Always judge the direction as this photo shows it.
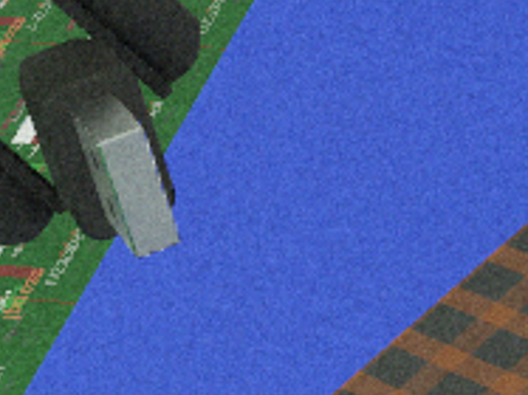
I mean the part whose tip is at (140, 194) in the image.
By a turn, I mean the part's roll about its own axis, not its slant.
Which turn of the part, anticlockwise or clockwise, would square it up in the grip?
anticlockwise
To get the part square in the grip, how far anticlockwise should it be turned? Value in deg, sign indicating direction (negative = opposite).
28
